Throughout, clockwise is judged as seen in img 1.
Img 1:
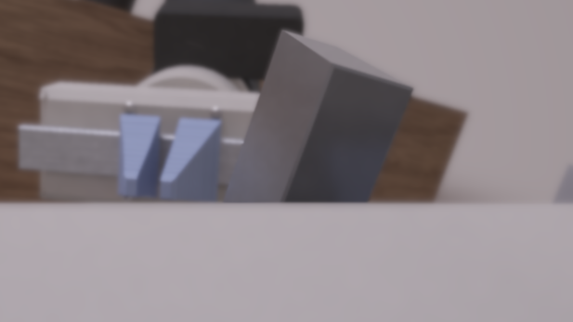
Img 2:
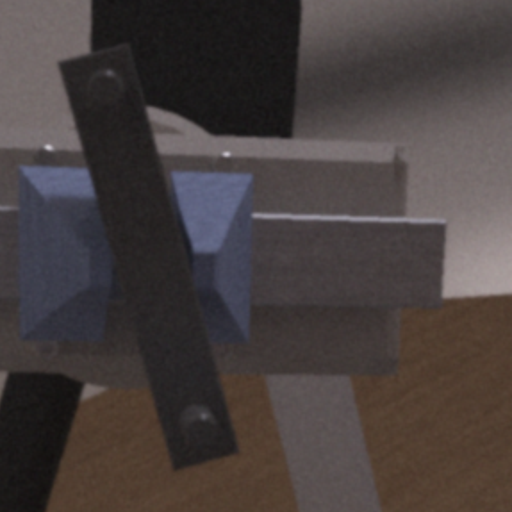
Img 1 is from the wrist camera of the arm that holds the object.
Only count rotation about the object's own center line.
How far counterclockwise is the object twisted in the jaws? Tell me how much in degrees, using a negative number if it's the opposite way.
-16
